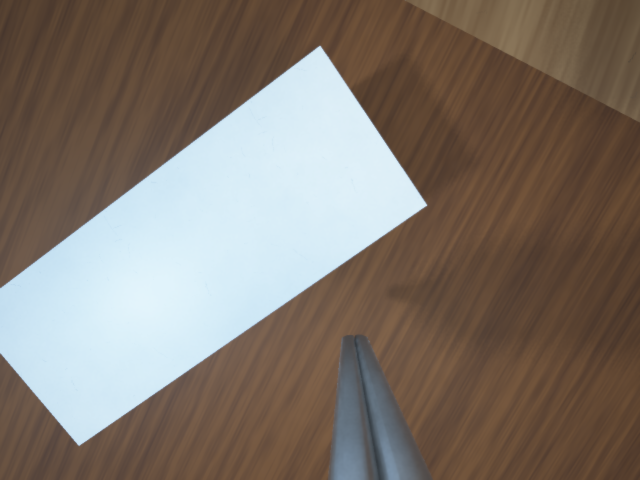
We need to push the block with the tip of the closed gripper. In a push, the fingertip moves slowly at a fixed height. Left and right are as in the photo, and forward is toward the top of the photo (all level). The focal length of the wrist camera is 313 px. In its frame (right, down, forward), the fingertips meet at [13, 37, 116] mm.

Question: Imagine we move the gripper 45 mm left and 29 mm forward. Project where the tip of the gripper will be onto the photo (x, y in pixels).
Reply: [230, 260]

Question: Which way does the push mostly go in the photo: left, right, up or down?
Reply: left

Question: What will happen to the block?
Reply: It slides along with almost no turn.
